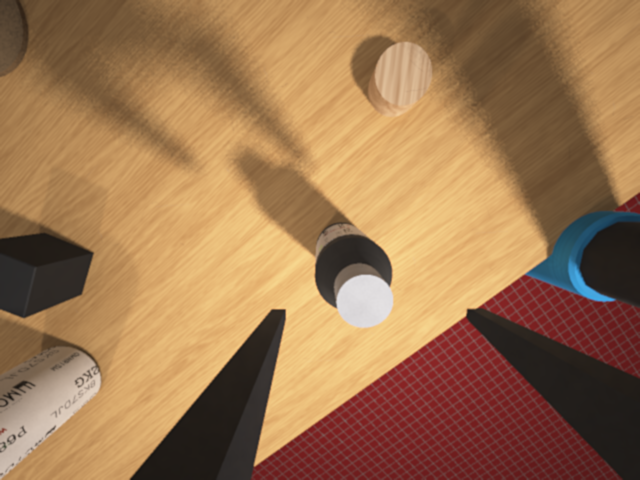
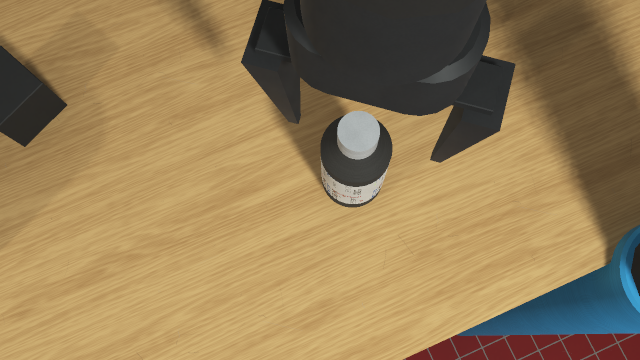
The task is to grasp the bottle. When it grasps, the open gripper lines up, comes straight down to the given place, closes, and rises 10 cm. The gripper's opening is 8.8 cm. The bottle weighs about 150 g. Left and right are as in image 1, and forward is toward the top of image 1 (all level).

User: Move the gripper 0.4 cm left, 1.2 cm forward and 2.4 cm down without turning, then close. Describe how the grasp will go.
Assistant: It's held firmly, and lifts cleanly.
